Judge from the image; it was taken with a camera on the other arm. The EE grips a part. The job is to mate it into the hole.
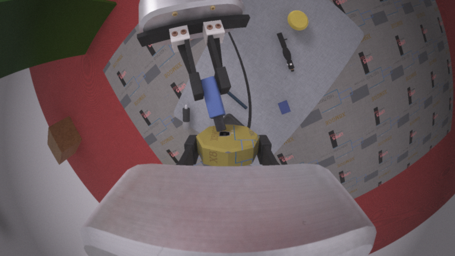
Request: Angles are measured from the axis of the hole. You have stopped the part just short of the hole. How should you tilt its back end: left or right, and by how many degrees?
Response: Right, 15°

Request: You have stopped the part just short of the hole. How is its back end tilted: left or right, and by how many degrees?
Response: Left, 15°

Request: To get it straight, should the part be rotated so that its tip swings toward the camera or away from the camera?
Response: Away from the camera

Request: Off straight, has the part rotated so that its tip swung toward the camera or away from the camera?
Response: Toward the camera

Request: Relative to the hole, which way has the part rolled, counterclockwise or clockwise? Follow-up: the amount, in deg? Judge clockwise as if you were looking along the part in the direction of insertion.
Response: Can't tell exactly from this view: probably between 11° clockwise and 37° counterclockwise. A closer look or another angle would help.

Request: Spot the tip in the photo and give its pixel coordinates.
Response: (221, 130)

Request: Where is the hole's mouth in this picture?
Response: (224, 133)

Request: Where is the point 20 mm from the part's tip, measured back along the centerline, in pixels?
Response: (215, 107)

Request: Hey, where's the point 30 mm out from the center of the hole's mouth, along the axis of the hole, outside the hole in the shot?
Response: (224, 98)

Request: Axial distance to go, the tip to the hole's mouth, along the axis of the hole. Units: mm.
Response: 2.6 mm

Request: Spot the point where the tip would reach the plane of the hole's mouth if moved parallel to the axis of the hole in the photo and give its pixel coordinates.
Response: (221, 133)
